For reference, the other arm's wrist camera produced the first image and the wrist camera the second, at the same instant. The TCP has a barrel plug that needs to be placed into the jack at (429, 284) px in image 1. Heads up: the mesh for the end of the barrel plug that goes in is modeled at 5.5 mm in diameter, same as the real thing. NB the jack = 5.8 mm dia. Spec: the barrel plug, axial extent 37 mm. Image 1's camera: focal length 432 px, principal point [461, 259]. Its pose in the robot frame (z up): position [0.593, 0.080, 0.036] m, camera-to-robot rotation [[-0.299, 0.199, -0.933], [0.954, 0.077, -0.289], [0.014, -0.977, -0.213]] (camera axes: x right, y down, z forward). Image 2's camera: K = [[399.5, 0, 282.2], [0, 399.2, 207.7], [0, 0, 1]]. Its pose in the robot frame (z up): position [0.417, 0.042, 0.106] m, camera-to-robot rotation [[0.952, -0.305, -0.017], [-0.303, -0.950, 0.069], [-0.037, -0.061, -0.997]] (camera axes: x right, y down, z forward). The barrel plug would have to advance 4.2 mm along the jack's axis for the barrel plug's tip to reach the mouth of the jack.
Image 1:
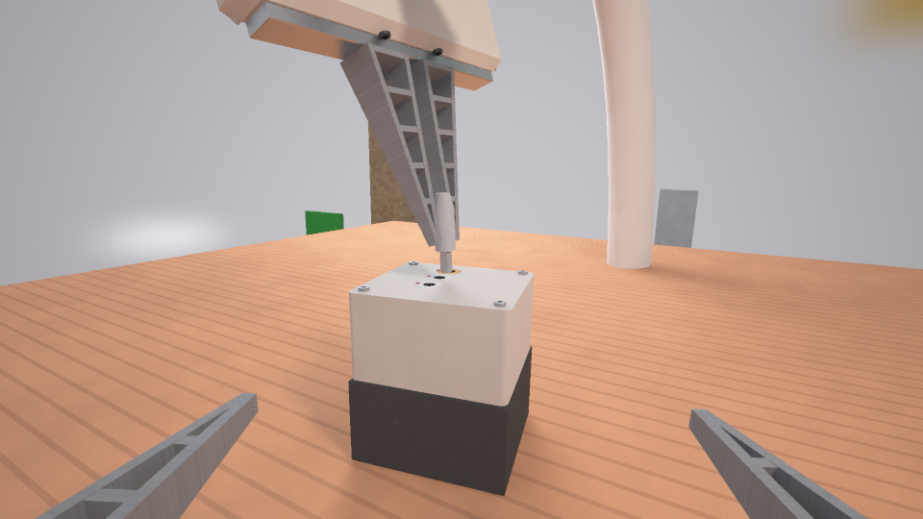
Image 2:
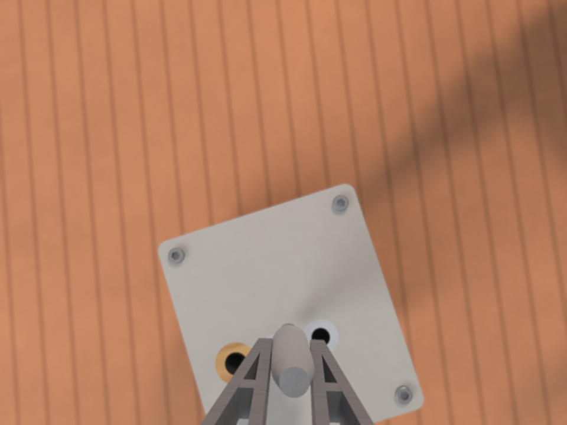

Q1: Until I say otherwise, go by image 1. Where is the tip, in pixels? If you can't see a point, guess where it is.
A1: [446, 272]
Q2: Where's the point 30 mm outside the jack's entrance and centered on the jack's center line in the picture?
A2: [429, 219]
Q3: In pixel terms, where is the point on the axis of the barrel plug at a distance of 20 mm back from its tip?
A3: [444, 230]
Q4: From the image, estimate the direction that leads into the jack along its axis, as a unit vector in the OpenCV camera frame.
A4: [-0.01, 0.98, 0.21]
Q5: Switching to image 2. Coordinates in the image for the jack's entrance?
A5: [320, 337]
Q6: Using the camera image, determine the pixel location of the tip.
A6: [288, 331]
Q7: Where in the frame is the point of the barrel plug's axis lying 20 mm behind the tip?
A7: [291, 354]
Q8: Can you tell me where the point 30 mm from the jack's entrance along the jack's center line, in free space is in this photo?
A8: [328, 371]
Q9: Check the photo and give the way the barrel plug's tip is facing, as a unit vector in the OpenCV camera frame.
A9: [-0.02, 0.04, 1.00]
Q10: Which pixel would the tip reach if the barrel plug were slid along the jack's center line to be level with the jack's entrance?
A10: [288, 328]
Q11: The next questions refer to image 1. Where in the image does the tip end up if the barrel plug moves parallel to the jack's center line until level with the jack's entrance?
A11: [446, 281]
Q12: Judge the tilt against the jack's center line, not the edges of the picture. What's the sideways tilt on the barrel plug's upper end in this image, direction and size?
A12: Left, 3°
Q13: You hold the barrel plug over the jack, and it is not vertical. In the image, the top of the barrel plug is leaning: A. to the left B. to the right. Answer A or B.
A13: A
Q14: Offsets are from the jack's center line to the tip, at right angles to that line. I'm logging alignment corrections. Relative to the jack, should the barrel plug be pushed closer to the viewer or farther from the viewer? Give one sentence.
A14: It should be pushed closer to the viewer.
